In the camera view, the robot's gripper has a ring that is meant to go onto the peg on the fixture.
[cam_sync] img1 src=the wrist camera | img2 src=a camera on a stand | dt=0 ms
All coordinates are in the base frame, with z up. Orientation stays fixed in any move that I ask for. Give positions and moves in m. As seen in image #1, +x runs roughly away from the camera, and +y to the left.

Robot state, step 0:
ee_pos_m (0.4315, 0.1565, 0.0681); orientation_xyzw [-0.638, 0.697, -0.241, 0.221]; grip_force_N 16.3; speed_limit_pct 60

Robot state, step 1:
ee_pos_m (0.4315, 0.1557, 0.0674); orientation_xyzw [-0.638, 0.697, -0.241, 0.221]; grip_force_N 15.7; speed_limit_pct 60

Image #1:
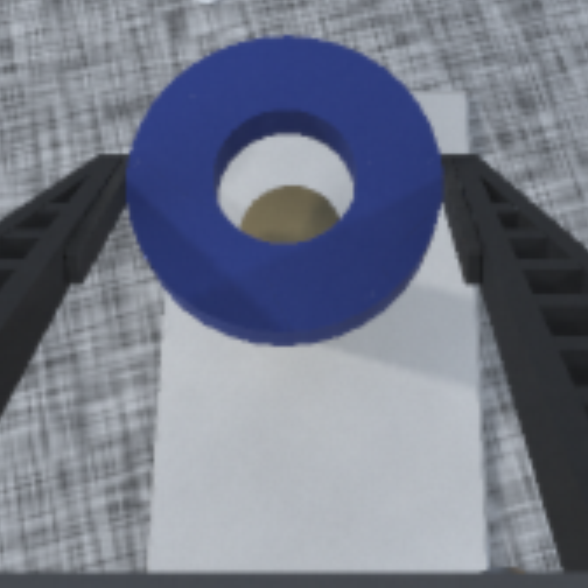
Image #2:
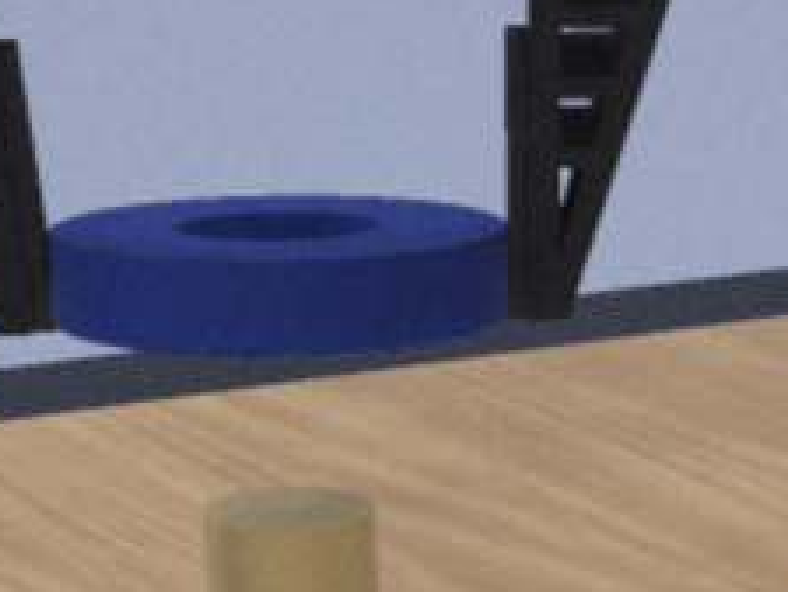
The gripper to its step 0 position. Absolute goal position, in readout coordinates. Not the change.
(0.4315, 0.1565, 0.0681)
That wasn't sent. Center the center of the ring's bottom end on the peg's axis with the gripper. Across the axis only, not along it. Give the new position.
(0.4312, 0.1559, 0.0674)
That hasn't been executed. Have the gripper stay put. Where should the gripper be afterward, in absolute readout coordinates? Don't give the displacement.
(0.4315, 0.1557, 0.0674)
